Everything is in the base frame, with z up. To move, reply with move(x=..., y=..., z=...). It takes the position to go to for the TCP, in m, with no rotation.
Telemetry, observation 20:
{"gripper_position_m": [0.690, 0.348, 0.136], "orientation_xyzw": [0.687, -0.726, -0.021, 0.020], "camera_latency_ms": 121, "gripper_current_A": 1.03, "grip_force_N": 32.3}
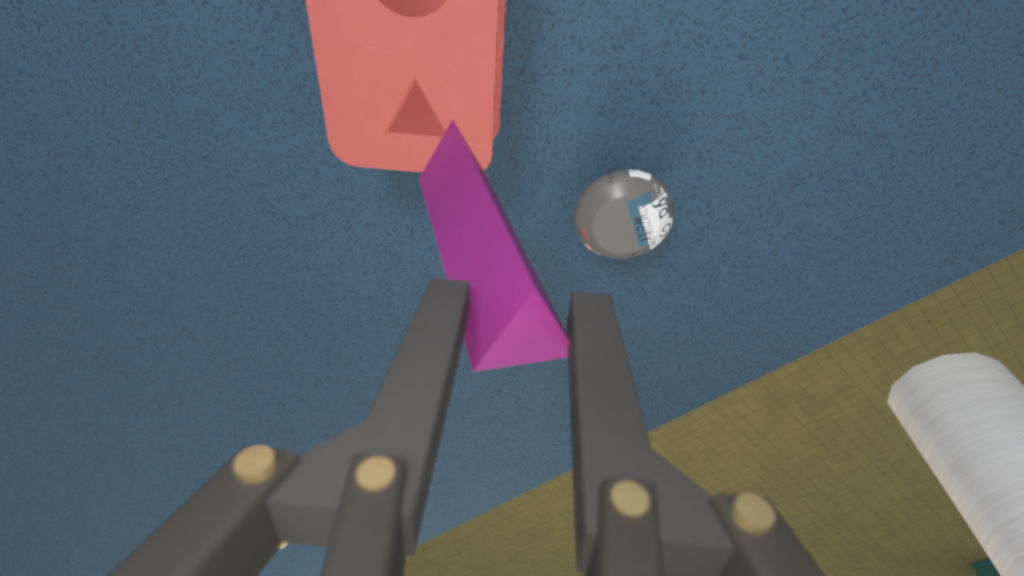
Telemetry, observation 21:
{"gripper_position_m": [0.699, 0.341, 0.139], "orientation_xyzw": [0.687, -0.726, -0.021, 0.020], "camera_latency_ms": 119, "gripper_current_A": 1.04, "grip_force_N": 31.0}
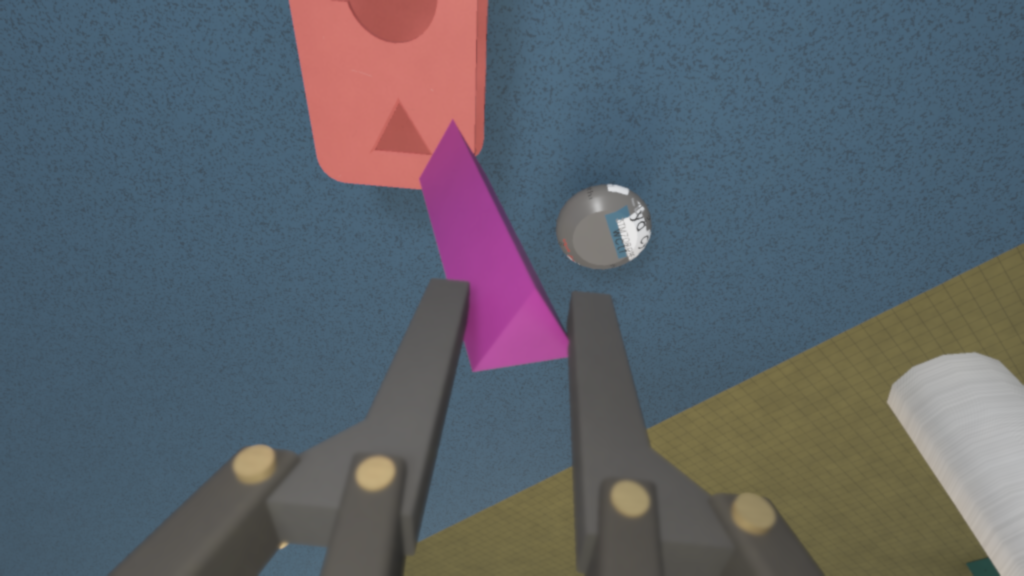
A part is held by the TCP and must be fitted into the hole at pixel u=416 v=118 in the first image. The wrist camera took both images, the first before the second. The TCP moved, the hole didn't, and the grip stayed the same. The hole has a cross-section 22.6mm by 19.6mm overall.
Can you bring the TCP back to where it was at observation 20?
move(x=0.690, y=0.348, z=0.136)
